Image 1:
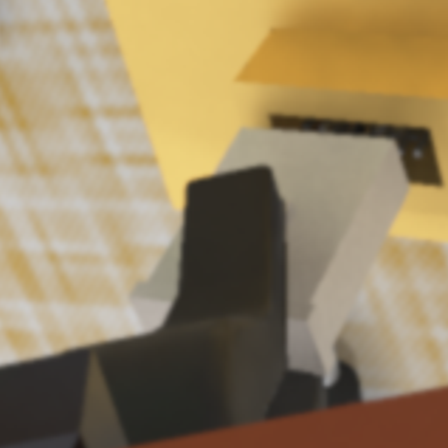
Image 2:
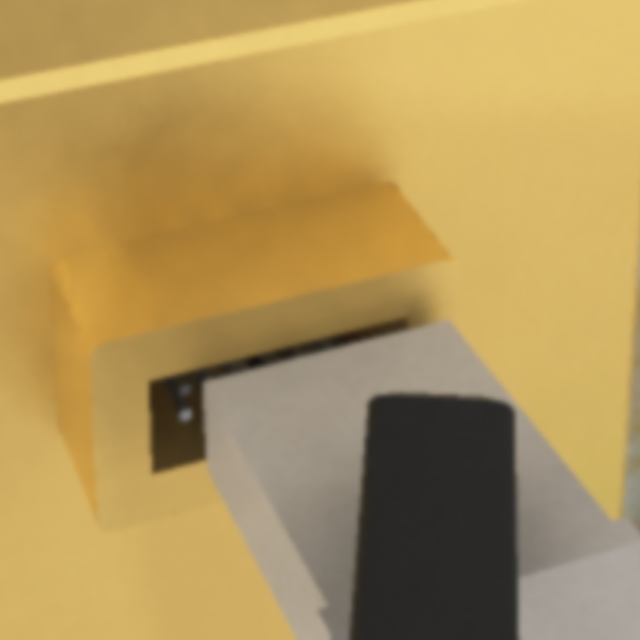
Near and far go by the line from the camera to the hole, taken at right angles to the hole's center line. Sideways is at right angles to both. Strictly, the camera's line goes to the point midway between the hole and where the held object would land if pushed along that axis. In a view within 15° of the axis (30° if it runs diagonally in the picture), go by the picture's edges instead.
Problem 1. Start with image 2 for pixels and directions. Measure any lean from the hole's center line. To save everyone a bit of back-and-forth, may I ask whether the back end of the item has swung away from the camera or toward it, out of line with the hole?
Toward

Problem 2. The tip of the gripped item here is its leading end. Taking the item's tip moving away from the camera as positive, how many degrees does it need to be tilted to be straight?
-4°

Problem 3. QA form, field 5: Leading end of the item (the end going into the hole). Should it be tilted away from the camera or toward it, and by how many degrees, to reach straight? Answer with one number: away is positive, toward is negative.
-4°

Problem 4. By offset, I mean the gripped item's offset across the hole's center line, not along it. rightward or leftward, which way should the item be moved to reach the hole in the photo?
leftward
